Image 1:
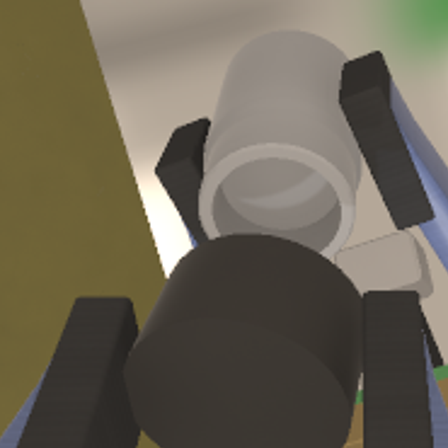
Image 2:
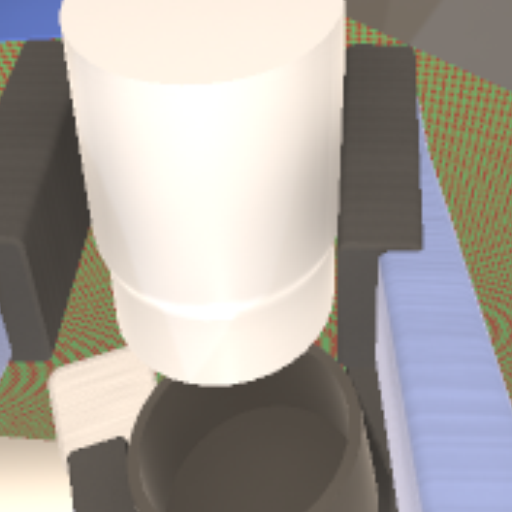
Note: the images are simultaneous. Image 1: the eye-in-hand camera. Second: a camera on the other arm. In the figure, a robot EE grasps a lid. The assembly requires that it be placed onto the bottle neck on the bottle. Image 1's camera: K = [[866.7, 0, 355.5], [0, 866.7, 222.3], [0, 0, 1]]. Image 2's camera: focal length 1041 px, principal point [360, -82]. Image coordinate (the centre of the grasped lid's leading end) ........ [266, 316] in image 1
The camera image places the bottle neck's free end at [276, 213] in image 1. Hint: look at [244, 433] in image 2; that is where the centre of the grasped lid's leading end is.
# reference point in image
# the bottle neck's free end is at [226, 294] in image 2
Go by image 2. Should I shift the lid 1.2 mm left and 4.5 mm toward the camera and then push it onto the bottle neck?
No. That move goes the wrong way. Tilt the lid's tail end 8 deg left, pivoting on its leading end. Move the lid 1.2 mm left and 4.5 mm away from the camera. Then guide it straight on.
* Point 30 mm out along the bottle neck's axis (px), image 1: [265, 303]
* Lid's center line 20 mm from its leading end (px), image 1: [240, 392]
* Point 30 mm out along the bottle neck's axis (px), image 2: [235, 416]
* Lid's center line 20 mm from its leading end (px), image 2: [264, 499]
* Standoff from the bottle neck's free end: 28.4 mm
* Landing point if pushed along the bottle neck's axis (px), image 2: [235, 316]
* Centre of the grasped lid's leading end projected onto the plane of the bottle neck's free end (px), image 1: [277, 230]
